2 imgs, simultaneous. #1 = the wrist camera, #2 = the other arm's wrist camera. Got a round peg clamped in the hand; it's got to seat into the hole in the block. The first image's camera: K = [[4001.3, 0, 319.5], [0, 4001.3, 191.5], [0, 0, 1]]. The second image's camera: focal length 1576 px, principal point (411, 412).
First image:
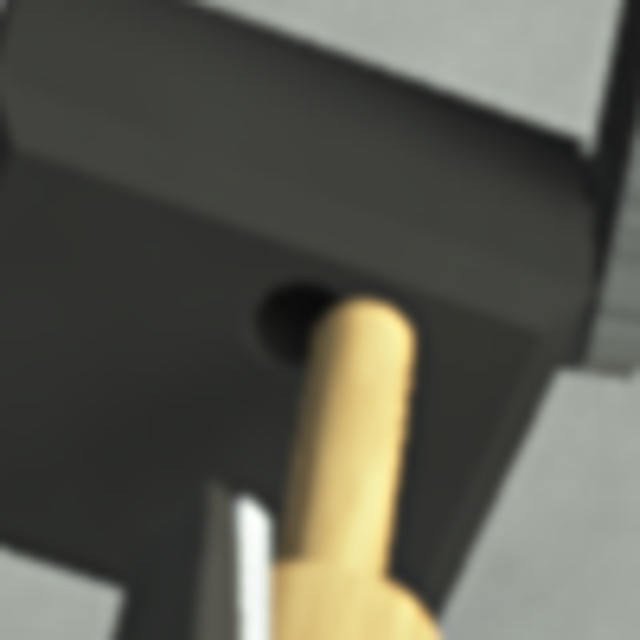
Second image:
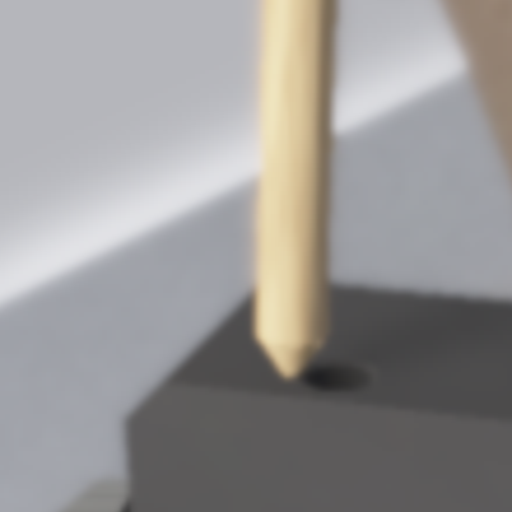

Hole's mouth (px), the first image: (301, 328)
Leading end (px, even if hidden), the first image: (366, 316)
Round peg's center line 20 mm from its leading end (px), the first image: (338, 509)
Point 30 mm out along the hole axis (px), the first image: (281, 620)
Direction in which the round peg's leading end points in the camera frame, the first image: [0.08, -0.47, 0.88]
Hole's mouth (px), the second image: (339, 374)
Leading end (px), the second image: (291, 371)
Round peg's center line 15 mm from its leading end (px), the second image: (296, 180)
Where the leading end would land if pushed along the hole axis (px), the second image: (291, 384)
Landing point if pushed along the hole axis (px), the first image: (367, 307)

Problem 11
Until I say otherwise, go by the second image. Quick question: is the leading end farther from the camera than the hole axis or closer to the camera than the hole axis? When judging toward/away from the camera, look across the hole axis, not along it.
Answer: Closer

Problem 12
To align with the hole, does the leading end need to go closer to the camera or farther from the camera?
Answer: Farther

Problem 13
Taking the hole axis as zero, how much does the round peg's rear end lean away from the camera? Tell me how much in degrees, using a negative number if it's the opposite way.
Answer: +1

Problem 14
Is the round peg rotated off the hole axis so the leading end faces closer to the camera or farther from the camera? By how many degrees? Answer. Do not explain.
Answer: 1° closer

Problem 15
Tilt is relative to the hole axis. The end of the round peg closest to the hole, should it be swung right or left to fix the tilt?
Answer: It should be swung right.

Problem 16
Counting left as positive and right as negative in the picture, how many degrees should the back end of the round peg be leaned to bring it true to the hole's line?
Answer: 3°
